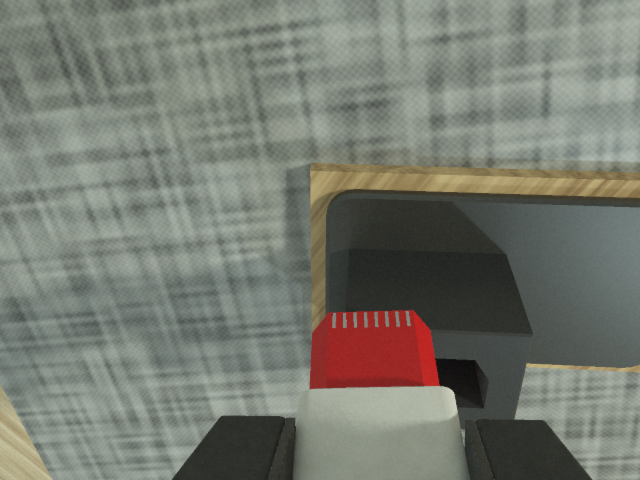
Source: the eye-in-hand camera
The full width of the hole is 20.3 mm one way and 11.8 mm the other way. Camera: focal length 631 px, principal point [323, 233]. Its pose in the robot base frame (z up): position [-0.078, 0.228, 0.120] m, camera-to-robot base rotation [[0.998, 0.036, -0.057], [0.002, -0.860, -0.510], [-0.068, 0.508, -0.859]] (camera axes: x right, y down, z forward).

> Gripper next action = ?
Tilt the held part's rear end 2.2 degrees to the left and 5.0 degrees nearer to the camera, pivoting on its leading end. Twist it 3.1 degrees clockwise, as seen from its rear end. Move the held part 10.3 mm to the right and 13.3 mm further from the camera. Then guide it straight in.
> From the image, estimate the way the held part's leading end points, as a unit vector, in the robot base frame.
[-0.05, 0.08, -1.00]
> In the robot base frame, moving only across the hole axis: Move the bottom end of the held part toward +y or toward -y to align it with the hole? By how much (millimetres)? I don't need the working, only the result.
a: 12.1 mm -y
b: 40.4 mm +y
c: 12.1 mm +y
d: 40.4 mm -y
a
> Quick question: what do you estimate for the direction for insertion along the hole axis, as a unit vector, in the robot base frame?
[0.00, 0.00, -1.00]
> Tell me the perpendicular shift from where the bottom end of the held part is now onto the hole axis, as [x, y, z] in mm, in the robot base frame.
[11.6, -12.1, 0.0]
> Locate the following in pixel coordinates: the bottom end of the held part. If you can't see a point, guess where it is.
[370, 335]
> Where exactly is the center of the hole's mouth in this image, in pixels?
[432, 382]
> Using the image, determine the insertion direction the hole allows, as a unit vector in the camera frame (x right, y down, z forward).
[0.07, -0.51, 0.86]
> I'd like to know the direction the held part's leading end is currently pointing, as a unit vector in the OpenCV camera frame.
[0.02, -0.58, 0.82]
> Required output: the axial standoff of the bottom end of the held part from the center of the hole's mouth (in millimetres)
2.0
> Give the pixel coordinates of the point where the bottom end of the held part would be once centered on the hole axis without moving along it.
[432, 390]
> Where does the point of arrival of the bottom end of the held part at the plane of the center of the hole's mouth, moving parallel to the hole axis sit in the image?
[370, 327]
